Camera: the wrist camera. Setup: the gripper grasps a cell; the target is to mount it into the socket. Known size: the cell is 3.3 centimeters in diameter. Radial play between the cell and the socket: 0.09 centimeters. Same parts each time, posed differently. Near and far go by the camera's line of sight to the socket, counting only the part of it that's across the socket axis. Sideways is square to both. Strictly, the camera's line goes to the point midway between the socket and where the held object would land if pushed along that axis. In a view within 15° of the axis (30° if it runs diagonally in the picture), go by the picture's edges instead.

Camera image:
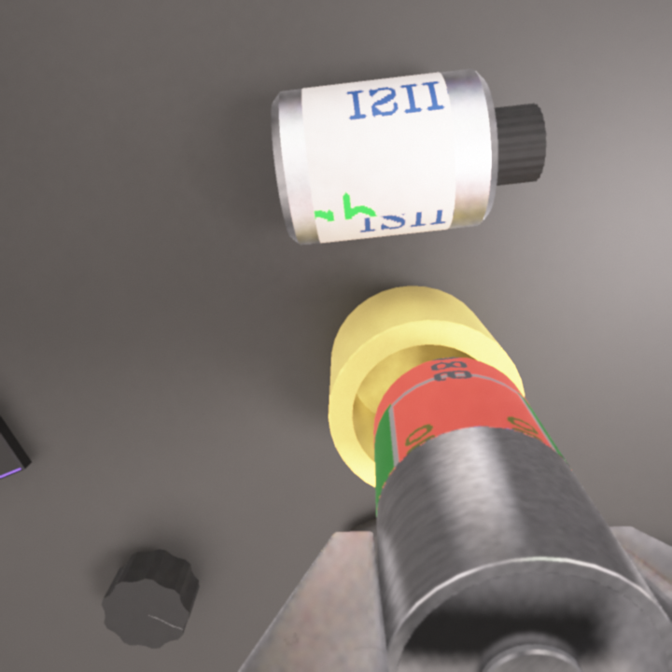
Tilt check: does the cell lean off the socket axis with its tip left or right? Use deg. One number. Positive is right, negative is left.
+2
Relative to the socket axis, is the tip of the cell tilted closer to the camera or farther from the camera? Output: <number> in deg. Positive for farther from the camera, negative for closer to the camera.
+1
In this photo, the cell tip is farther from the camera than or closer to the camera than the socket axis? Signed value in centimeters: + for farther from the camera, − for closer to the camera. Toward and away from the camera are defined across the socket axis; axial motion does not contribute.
-0.06
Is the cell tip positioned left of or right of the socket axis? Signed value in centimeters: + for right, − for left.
+0.40
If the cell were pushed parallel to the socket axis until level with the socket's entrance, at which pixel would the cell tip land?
[442, 407]
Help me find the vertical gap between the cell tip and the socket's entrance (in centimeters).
1.09

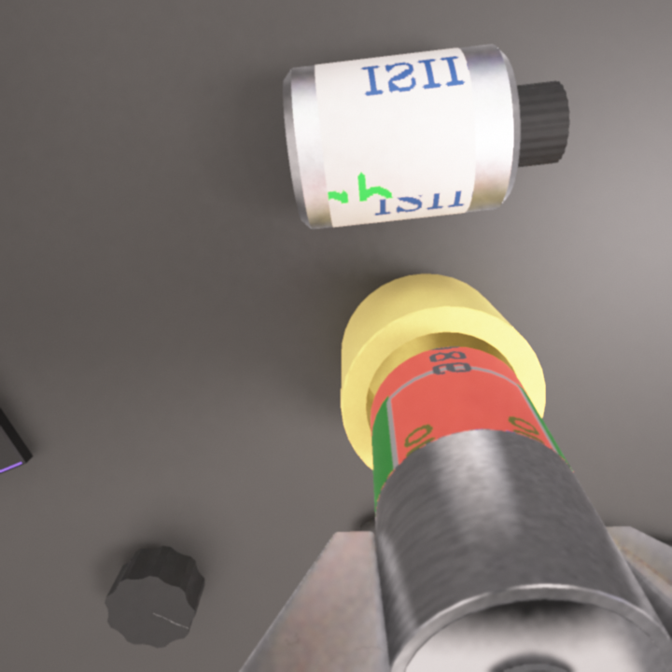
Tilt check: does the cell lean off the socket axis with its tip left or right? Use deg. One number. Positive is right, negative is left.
+3
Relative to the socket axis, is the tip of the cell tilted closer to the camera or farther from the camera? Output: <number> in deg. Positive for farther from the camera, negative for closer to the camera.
-4
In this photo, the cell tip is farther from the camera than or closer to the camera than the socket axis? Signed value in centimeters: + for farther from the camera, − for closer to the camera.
-0.07
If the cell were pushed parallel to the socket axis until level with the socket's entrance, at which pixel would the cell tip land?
[442, 402]
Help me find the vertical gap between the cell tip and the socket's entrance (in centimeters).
0.73

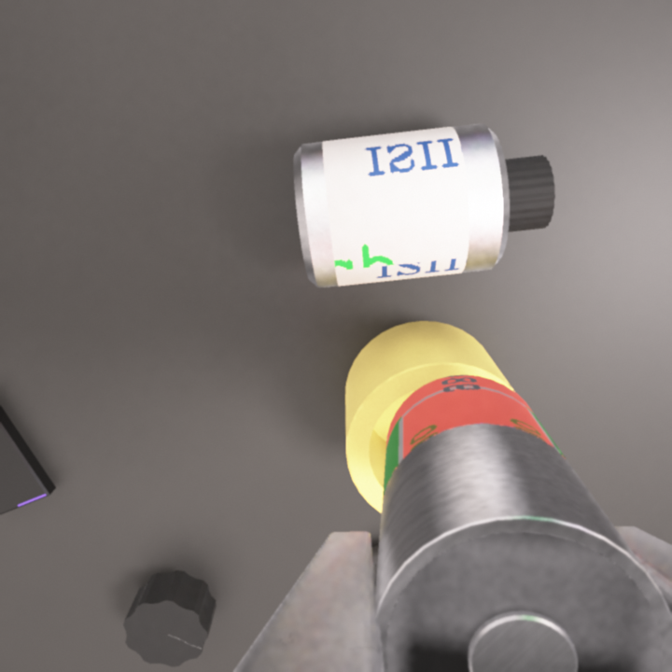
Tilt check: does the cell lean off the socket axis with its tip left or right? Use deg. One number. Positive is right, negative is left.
+3
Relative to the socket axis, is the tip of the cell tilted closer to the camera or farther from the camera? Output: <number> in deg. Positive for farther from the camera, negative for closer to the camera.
+9
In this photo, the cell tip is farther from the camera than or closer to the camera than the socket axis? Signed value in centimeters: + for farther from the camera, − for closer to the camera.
-0.73
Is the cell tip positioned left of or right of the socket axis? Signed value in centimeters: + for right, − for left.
+0.51
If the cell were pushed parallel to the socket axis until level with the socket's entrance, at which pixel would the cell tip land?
[450, 418]
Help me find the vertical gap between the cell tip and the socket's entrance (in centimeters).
1.43

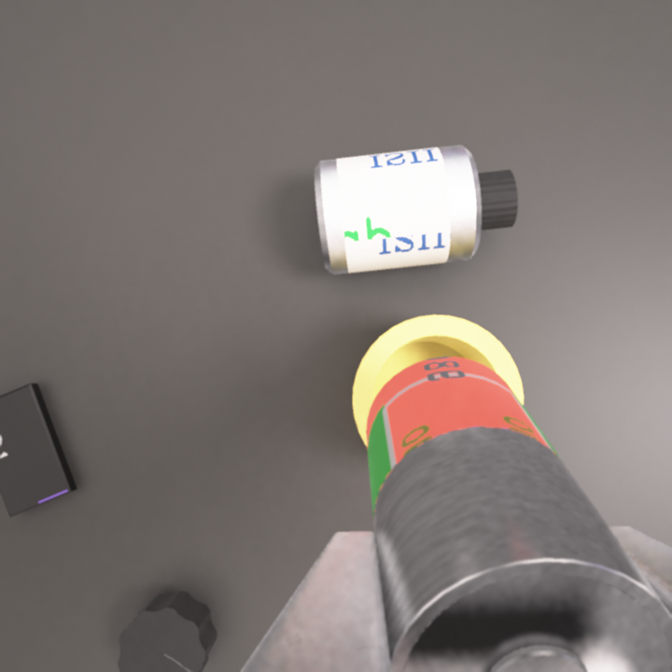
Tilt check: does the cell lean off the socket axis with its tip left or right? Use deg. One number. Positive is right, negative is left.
-2
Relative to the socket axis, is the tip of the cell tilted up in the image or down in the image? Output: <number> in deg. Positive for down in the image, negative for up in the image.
-22
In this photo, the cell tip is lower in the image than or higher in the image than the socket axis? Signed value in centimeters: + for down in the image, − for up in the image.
+0.47
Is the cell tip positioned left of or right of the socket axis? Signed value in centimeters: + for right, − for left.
-0.29
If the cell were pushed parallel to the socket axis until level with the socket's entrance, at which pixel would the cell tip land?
[427, 417]
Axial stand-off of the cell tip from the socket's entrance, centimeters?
Can't tell exactly from nearly end-on: probably 2.30 to 3.90 cm. A look from the side would help.

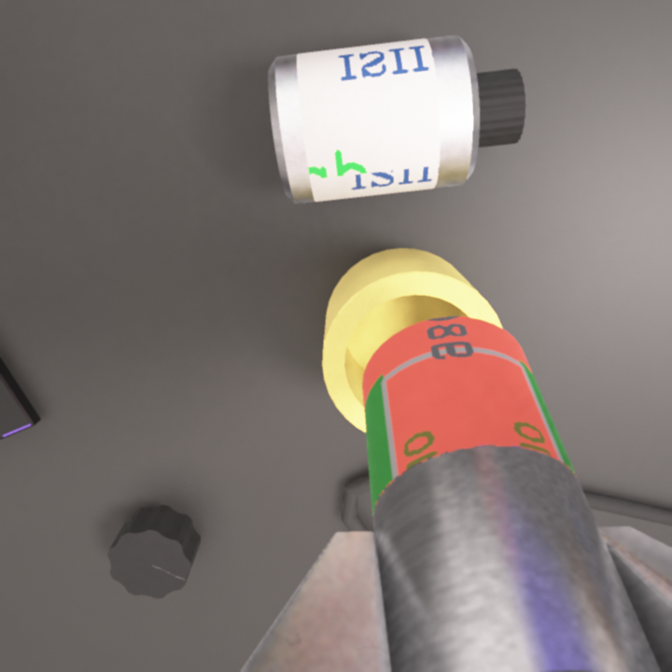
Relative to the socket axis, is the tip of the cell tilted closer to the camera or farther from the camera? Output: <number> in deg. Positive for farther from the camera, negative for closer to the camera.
-20
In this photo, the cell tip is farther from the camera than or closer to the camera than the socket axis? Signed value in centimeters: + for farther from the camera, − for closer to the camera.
-0.44
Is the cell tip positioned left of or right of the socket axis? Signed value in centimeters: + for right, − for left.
+0.45
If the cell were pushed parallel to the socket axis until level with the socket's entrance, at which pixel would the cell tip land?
[425, 340]
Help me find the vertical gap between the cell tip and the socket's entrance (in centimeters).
2.51

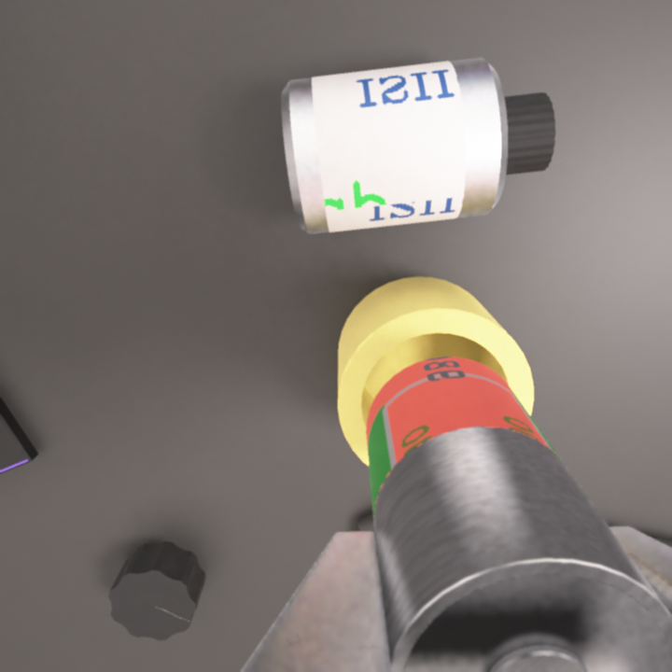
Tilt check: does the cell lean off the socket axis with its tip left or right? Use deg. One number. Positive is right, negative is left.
0
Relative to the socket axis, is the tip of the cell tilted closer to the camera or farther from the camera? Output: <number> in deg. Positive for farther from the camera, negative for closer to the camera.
0
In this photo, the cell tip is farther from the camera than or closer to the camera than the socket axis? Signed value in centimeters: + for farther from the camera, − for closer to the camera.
+0.02
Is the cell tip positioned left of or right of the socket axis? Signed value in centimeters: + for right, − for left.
-0.04
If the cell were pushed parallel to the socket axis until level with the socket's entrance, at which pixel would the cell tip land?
[434, 404]
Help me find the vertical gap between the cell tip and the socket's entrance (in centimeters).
1.20

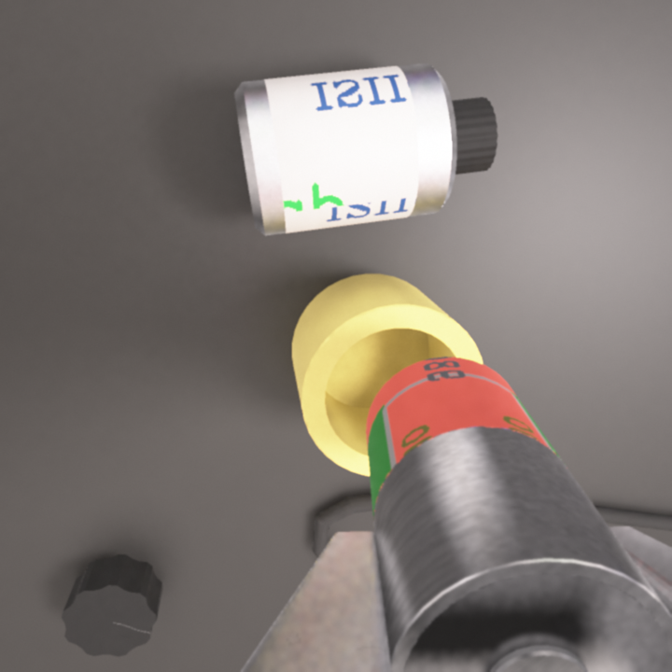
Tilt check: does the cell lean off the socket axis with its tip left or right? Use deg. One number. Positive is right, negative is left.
+9
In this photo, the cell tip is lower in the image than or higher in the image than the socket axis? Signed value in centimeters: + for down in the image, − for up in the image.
-0.04
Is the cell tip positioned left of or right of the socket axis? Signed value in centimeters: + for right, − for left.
+0.58
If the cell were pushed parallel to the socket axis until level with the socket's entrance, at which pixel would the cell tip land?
[419, 393]
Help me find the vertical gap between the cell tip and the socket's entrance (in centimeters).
1.85

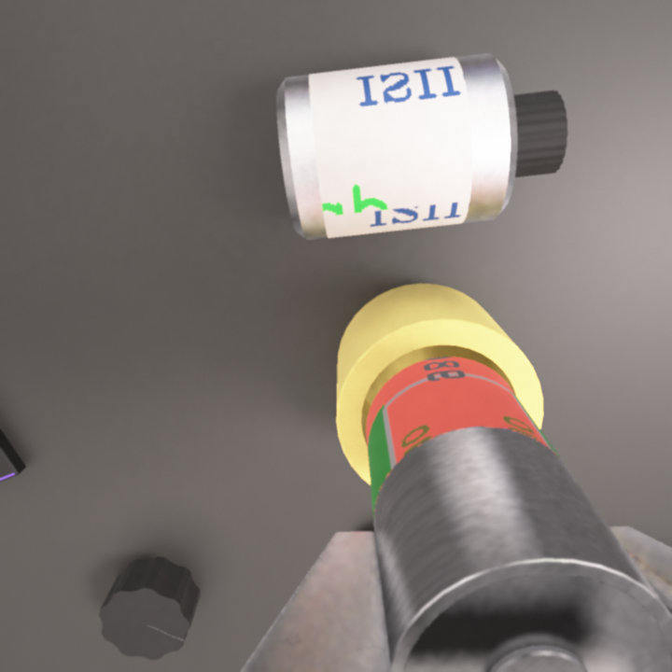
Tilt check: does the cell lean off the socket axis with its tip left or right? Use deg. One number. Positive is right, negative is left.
0
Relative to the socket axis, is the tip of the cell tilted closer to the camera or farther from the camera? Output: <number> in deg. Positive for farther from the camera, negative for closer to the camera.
0
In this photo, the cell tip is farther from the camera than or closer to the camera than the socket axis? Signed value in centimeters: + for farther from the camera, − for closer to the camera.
0.00
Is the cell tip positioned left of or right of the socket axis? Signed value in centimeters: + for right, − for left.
0.00
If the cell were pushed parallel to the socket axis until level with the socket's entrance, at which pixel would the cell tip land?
[439, 418]
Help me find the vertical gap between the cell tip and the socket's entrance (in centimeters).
0.46
